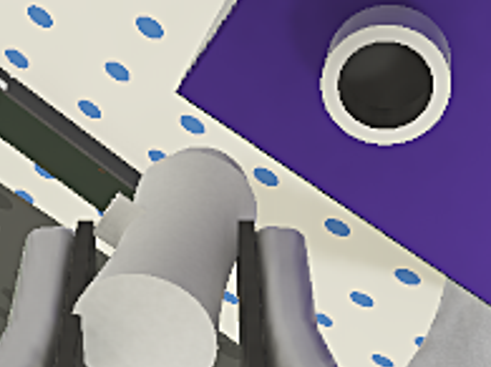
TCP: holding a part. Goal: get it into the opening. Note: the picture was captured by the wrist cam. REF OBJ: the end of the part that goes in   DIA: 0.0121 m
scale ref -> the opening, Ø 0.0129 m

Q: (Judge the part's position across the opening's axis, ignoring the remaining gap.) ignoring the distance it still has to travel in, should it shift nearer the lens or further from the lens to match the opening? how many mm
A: nearer the lens, 11.5 mm
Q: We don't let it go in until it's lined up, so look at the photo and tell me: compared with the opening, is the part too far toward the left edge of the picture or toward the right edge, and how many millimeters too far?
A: Toward the left edge, 19.1 mm
